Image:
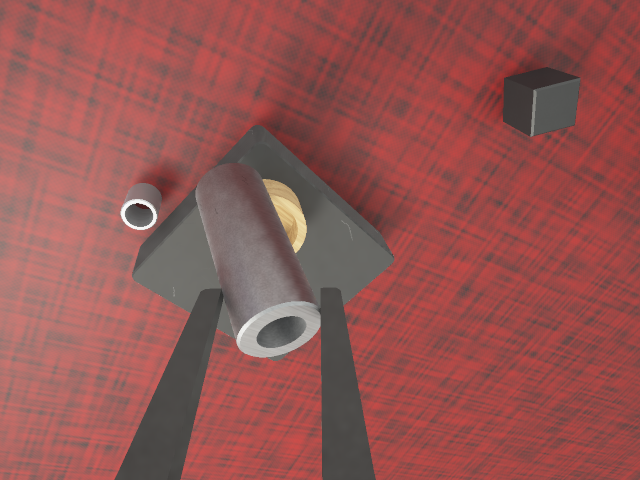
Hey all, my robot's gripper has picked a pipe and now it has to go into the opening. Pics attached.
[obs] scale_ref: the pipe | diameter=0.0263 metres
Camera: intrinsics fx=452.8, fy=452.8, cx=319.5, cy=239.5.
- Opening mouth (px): (266, 232)
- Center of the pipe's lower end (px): (230, 191)
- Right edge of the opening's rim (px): (297, 228)
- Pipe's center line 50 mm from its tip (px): (266, 289)
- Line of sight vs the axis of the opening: 30°
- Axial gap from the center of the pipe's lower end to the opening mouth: 4.3 mm
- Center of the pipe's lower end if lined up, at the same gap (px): (267, 237)
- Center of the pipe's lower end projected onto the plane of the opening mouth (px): (230, 186)

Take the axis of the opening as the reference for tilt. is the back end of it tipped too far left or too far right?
right

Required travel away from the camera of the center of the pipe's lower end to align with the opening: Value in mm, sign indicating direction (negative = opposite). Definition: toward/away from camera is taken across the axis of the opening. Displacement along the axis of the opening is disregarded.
22.3

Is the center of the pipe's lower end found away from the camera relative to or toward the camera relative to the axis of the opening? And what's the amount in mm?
Toward, 22.3 mm

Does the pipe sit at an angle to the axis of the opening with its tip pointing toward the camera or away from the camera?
Toward
